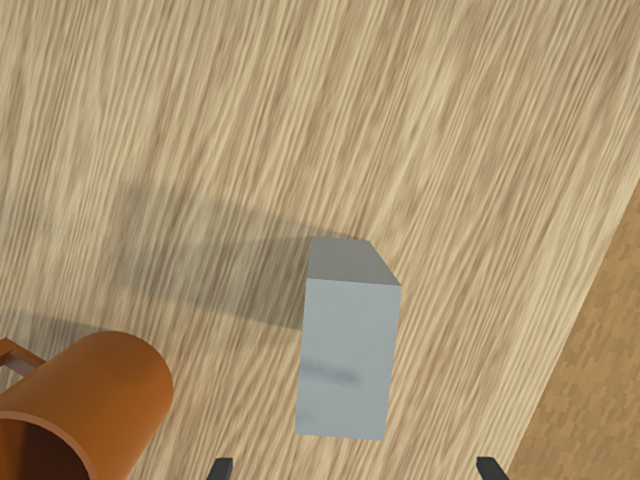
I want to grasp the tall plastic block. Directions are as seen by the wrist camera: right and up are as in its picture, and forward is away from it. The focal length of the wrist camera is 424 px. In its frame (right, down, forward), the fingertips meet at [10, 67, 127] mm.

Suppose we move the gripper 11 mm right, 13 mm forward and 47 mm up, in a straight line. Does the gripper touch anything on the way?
No

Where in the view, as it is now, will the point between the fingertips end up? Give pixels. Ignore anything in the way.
[385, 299]
